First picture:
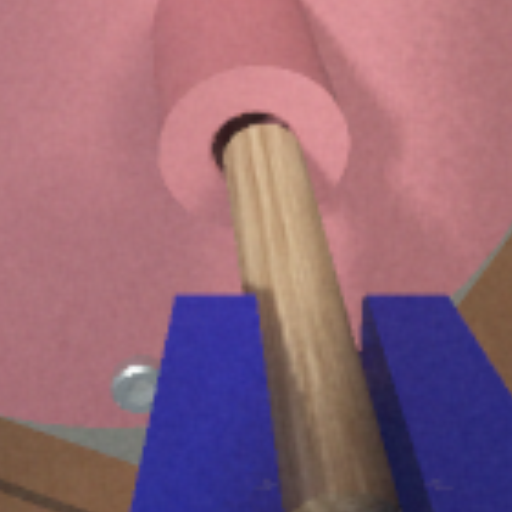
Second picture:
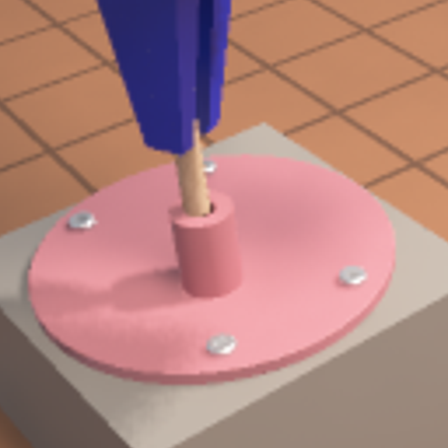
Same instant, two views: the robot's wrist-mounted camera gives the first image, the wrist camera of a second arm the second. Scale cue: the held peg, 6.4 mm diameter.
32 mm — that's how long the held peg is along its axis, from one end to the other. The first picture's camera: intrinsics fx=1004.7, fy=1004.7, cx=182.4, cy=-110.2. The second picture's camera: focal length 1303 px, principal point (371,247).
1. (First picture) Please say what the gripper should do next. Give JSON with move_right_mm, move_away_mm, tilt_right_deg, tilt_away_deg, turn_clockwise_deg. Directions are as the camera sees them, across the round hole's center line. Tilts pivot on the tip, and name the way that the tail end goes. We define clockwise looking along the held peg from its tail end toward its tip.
{"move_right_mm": -0.6, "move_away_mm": -0.8, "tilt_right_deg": 0, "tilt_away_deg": 0, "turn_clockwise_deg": 0}
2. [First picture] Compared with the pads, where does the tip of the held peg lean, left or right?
left
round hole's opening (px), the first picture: (254,150)
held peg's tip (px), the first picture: (263,158)
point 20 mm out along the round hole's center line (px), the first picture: (292,341)
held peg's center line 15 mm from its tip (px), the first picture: (291,293)
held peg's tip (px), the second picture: (197,209)
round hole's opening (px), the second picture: (200,208)
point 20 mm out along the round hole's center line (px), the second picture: (189,135)
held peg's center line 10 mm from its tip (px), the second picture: (191,173)
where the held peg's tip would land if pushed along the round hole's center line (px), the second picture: (197,209)
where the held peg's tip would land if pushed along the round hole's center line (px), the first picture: (263,157)
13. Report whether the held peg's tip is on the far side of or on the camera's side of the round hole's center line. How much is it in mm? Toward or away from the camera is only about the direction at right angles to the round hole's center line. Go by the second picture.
0.2 mm to the camera's side
